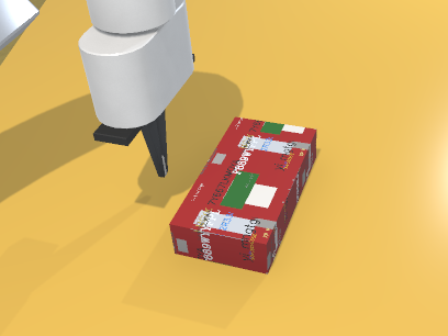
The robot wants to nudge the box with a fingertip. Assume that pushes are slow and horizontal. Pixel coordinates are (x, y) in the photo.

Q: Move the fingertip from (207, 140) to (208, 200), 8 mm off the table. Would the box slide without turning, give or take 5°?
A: No
